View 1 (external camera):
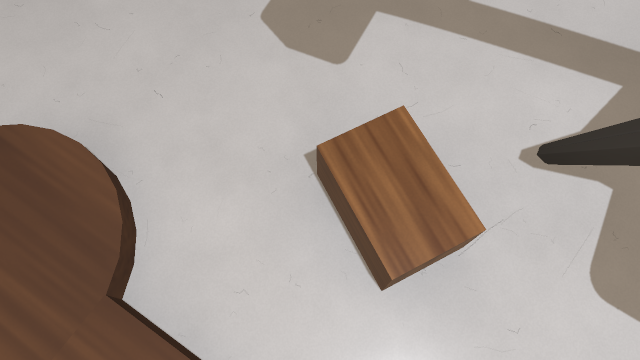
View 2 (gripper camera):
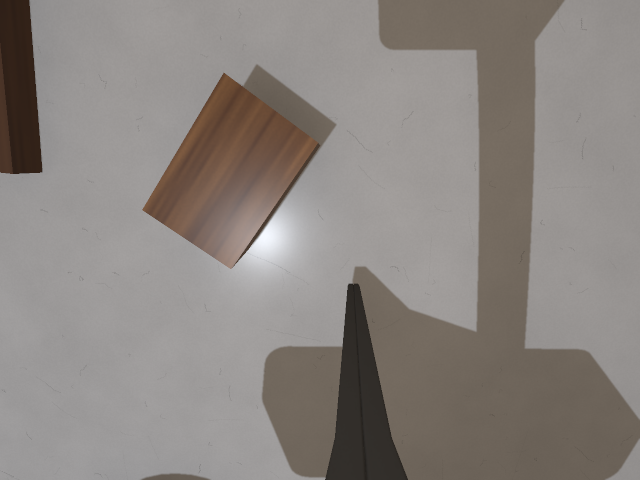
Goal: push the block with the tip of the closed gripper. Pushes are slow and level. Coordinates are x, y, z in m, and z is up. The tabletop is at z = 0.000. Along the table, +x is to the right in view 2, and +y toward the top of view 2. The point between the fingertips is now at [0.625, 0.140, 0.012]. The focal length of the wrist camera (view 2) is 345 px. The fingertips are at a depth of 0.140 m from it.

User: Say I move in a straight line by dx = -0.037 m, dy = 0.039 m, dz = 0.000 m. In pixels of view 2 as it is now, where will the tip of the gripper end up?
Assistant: [258, 191]

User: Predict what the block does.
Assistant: It slides along with almost no turn.
